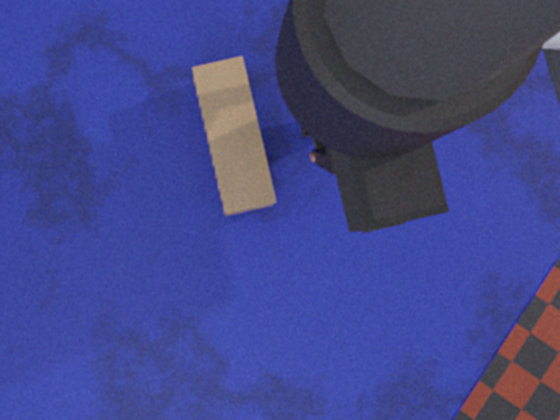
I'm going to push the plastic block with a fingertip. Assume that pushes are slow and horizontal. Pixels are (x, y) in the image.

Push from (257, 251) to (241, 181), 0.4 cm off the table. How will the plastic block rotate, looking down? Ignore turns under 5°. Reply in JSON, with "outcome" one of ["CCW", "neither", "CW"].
{"outcome": "neither"}
